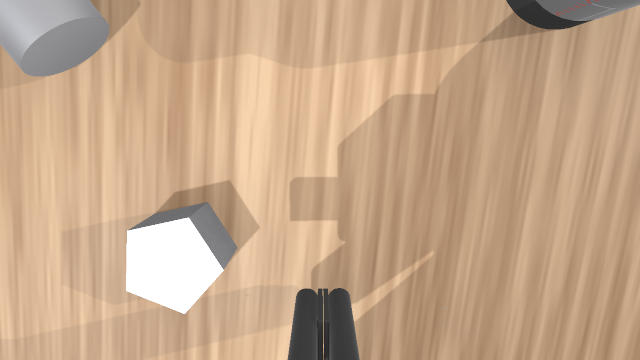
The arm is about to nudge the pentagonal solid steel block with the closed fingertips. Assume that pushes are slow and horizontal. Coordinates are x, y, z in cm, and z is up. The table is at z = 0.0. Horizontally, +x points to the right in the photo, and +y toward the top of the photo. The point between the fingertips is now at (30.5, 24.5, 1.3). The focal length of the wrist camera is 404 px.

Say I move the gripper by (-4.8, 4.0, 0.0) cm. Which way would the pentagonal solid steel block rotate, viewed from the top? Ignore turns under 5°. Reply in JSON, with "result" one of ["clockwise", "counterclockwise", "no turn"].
{"result": "counterclockwise"}
